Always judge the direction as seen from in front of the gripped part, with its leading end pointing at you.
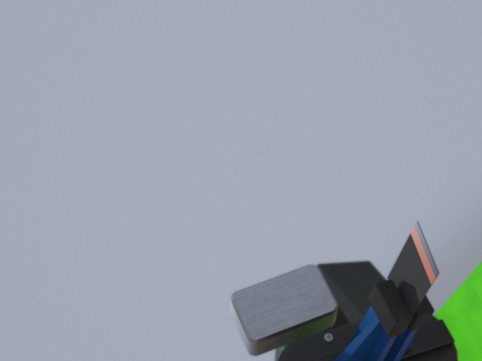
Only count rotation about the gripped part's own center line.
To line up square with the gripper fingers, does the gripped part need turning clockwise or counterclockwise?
Counterclockwise
